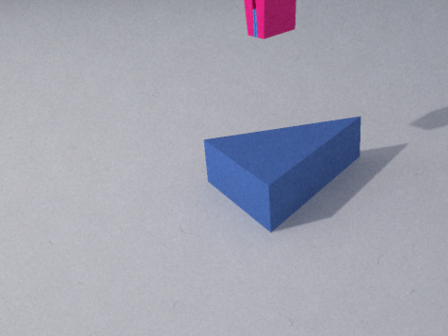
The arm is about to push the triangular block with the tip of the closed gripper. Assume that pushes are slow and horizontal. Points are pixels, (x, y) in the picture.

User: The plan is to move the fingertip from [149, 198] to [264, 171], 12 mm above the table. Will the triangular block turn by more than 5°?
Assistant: No.
